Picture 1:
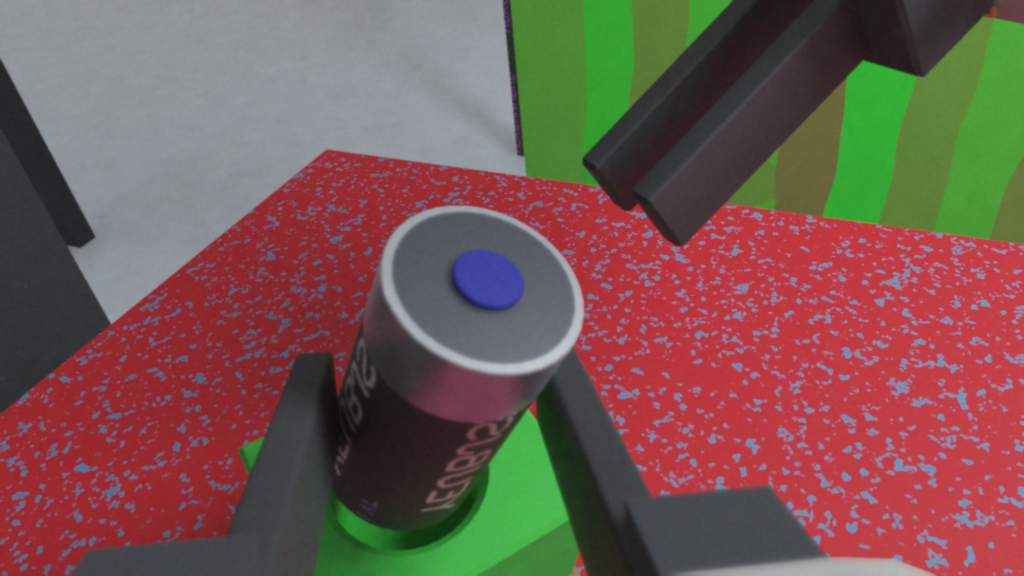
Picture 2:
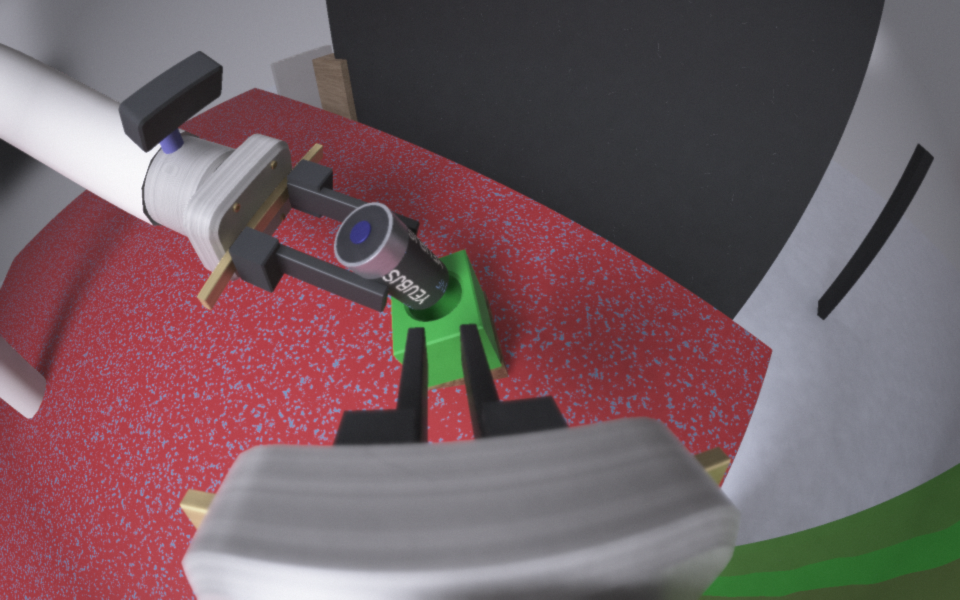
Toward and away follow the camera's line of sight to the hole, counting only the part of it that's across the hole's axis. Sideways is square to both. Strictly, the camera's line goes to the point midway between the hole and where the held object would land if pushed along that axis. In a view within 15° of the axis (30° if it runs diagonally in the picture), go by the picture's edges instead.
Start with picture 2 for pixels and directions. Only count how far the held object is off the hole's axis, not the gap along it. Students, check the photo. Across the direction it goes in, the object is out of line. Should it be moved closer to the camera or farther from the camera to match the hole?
Closer

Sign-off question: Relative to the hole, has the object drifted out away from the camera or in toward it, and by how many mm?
Out away from the camera, 1 mm

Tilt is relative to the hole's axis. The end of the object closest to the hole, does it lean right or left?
It leans right.

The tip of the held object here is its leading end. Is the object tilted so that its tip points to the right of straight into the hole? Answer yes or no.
yes

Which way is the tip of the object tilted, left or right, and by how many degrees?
Right, 12 degrees

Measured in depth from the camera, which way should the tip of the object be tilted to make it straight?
Toward the camera

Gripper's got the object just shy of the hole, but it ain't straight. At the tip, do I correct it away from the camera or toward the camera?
Toward

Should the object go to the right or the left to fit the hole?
It should go to the right.

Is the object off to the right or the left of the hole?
It's off to the left.

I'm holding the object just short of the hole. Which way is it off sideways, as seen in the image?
Left.
